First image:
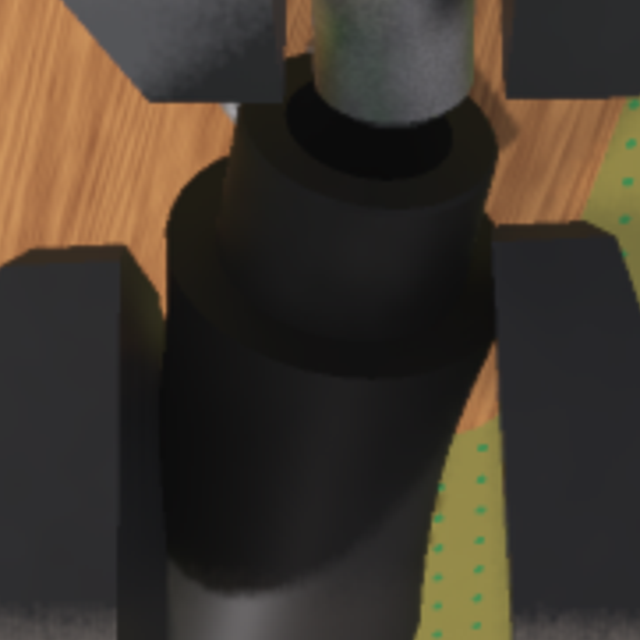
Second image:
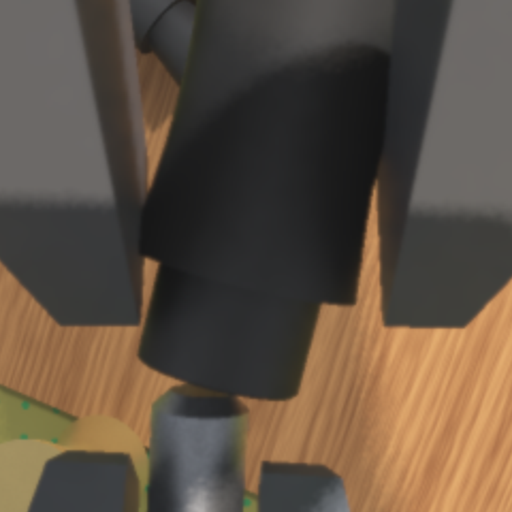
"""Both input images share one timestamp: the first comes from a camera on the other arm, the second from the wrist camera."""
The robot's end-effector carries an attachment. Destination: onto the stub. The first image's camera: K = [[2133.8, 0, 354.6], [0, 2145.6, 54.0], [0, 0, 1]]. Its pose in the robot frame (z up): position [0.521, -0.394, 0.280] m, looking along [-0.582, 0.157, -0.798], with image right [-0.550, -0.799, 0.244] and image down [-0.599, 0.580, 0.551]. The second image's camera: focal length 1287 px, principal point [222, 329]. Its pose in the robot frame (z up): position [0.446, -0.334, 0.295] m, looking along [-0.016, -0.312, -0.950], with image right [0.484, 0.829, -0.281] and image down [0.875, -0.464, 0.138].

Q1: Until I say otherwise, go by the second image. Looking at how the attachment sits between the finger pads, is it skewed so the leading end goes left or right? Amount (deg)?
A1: 14 deg left
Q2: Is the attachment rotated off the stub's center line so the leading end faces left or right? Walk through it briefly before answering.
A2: Leading end at [217, 376]
30 mm back along its center line: [299, 46]
If it were straight, that would be at [234, 36]
The difference has a component of 65.4 px right
At about 11.52 px/mm, that's 65.4 / 11.52 = 5.7 mm
Its rear end leans asin(5.7 / 30) = 11° that way, so its leading end points left
So: Left
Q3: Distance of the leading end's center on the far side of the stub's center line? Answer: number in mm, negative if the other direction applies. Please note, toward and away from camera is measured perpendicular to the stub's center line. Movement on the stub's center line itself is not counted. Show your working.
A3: The second image: leading end at [217, 376], stub at [201, 390]
The first image: leading end at [369, 125], stub at [394, 98]
Let g be the gap along the axis, d the offset away from the second image's camera, and s the offset to the right in the second image
s ≈ 1.4 mm
In the second image it looks 1.4 mm out along the axis: 0.98 g + 0.21 d = 1.4
In the first image it looks 1.5 mm out along the axis: 0.81 g - 0.59 d - 0.02 s = 1.5
Solving: g = 1.5 mm, d = -0.5 mm
So: -0.5
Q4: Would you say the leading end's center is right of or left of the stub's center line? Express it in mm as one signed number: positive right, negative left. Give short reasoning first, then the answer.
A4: Leading end at [217, 376], stub at [201, 390]
Gap along the axis ≈ 1.5 mm
Pushed straight on, it lands at [216, 392]
Its miss has a component of 15.4 px right
Scale that way ≈ 11.02 px/mm
Offset = 15.4 / 11.02 = 1.4 mm
So: 1.4
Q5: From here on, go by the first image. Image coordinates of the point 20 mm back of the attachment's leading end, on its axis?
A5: [313, 378]
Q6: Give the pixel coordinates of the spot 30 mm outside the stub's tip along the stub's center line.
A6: [398, 477]
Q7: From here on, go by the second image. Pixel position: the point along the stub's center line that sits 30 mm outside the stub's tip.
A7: [217, 53]
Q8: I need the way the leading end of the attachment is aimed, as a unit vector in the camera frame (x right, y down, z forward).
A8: [-0.24, 0.96, 0.15]
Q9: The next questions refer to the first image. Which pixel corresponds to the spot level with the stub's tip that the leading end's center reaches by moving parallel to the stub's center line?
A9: [369, 103]
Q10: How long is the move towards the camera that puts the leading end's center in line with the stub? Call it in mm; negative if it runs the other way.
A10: -0.5
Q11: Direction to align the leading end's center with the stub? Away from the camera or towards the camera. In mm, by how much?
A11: 0.5 mm away
